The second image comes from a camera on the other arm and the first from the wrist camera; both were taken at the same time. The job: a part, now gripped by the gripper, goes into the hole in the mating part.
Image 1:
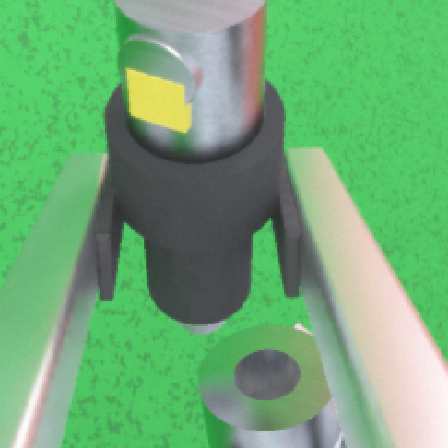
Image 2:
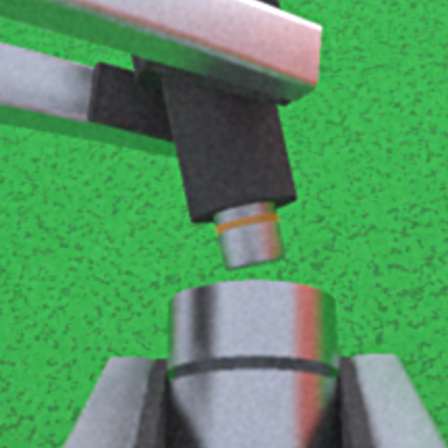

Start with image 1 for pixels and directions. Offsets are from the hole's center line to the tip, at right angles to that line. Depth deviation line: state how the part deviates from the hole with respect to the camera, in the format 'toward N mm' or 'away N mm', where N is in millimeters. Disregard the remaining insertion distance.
away 6 mm

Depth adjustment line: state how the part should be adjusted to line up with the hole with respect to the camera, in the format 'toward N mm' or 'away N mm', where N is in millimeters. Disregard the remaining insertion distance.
toward 6 mm

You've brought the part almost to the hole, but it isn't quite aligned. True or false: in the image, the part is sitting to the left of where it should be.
True

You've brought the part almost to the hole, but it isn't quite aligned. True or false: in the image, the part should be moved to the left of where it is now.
False

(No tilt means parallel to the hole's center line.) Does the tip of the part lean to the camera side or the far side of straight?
It leans to the far side, by 17°.
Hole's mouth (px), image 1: (266, 374)
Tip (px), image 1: (200, 309)
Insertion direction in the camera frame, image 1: [0.16, 0.93, 0.35]
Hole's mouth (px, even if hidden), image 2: (251, 305)
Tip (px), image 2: (255, 264)
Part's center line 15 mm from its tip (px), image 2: (233, 159)
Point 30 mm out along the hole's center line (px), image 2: (248, 91)
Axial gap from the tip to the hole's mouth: 9 mm
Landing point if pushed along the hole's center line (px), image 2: (256, 326)
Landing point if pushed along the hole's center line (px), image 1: (207, 354)

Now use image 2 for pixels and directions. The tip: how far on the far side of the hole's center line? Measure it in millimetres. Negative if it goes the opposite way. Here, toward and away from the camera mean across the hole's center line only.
10

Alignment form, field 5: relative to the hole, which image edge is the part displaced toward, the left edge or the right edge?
Right edge

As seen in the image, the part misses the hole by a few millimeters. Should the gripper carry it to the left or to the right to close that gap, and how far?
To the left, 1 mm
